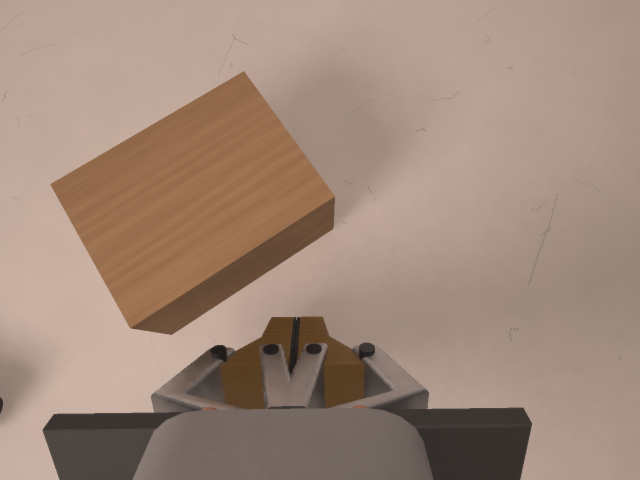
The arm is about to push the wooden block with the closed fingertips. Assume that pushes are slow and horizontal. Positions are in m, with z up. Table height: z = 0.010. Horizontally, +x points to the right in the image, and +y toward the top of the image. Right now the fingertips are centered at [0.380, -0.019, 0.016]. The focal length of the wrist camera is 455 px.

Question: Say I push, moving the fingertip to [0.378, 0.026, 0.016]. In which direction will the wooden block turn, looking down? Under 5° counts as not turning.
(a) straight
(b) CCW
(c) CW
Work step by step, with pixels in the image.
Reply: The push goes from [298, 340] to [294, 213].
In the image, it goes mostly up.
The center of mass is at [206, 208]. Projected to the push's height, it's at [214, 218].
The push's line passes right of the center of mass.
Pushing up, right of the center of mass, turns it counterclockwise.
Answer: b
